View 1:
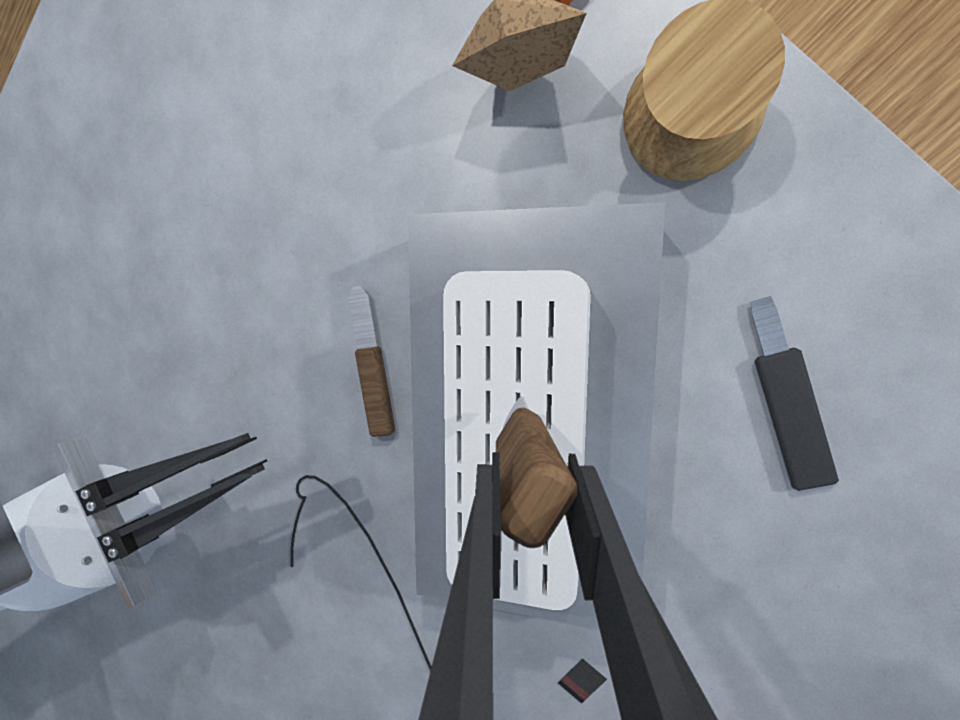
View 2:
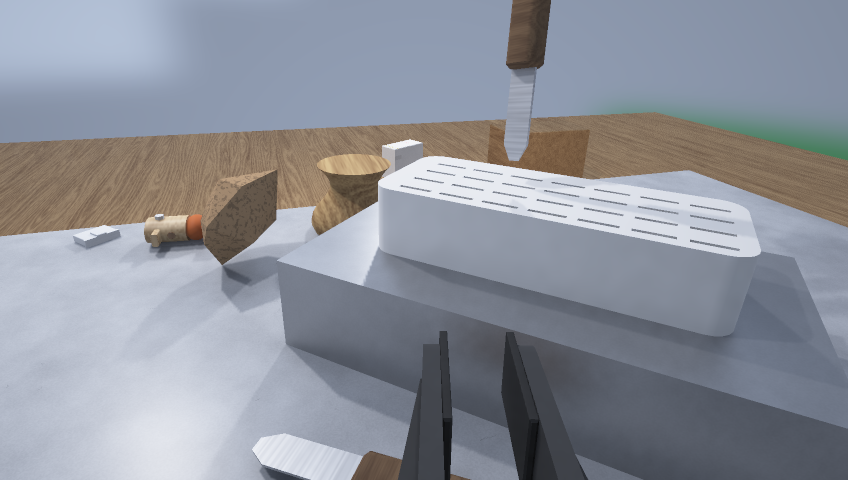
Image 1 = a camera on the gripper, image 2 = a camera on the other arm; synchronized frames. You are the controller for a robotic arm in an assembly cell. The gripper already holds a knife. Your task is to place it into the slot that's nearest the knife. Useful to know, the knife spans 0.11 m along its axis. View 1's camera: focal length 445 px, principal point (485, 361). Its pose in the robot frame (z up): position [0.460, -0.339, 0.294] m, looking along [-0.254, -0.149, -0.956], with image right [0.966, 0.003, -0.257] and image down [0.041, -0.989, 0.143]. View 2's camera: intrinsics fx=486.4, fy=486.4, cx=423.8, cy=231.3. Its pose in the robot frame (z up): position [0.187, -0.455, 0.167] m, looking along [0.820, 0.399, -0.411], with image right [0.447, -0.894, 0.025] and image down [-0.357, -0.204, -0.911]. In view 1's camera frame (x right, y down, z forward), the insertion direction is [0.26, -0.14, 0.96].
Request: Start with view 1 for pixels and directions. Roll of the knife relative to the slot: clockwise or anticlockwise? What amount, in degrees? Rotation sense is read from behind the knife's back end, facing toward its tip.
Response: 30° clockwise

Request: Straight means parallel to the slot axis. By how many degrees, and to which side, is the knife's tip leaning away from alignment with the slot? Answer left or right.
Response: 14 degrees, left

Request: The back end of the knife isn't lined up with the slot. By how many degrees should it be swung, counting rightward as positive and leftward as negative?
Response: -14°

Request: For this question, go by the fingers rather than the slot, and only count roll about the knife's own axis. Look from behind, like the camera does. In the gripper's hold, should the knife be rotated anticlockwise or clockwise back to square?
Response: It should be rotated anticlockwise by 30 degrees.

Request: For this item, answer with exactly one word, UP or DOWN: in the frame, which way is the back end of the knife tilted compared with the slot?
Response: UP

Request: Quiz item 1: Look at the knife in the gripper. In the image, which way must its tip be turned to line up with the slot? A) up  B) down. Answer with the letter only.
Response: A

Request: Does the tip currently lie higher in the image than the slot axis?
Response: Yes

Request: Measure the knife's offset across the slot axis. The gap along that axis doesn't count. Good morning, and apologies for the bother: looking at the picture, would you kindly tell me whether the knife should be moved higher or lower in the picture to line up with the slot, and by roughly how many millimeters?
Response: Lower, by 4 mm
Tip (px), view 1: (512, 408)
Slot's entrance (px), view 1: (517, 409)
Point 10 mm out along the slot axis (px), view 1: (513, 414)
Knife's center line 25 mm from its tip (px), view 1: (515, 420)
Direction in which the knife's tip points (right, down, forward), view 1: [0.01, -0.09, 1.00]
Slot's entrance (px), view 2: (518, 186)
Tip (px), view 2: (513, 160)
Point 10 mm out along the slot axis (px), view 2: (520, 167)
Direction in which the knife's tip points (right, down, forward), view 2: [-0.08, 0.98, 0.17]
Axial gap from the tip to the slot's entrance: 13 mm
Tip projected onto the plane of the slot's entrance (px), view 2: (511, 185)
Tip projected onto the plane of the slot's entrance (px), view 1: (517, 402)
